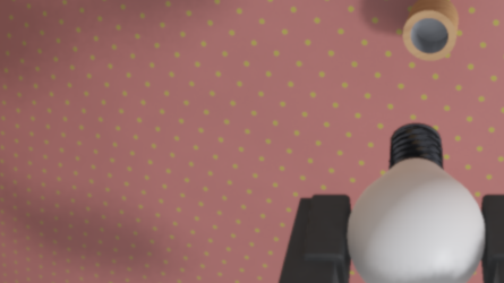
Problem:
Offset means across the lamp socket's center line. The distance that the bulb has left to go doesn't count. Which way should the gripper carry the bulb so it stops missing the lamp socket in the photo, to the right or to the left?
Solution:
It should carry it to the left.

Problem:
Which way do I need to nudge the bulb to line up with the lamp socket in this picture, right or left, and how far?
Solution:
Left, 2.9 mm

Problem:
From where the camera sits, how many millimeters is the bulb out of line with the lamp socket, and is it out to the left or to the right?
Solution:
2.9 mm, to the right

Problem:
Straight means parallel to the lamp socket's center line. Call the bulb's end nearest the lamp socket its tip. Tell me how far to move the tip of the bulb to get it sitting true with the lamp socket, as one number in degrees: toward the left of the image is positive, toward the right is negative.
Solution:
-8.1°

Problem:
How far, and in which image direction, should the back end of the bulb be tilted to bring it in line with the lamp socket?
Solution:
8.1° to the left

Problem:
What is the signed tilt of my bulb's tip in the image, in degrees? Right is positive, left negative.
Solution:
-8.1°

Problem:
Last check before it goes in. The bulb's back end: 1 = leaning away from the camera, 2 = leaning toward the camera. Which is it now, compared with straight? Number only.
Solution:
1

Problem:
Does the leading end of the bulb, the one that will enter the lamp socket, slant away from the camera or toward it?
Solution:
toward
